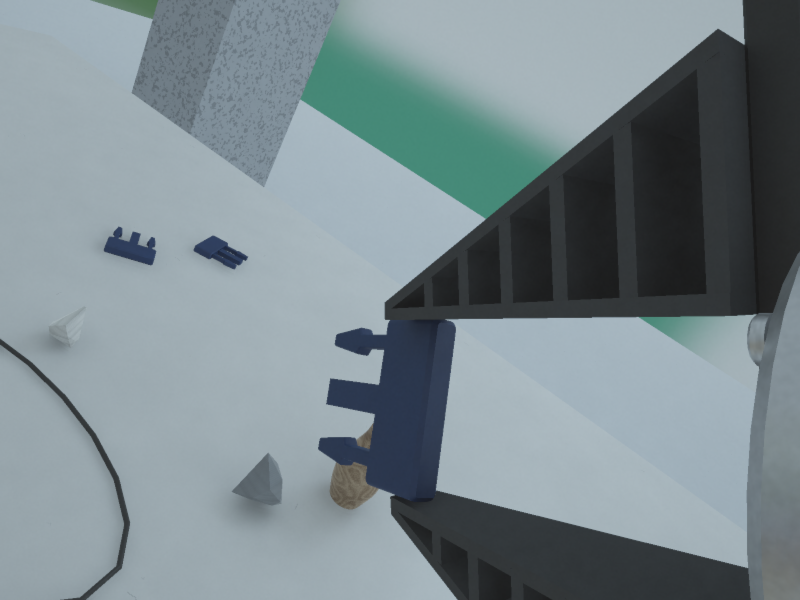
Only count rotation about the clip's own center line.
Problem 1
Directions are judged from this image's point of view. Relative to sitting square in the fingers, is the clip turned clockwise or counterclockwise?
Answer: Clockwise
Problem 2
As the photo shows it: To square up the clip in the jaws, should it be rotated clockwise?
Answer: No
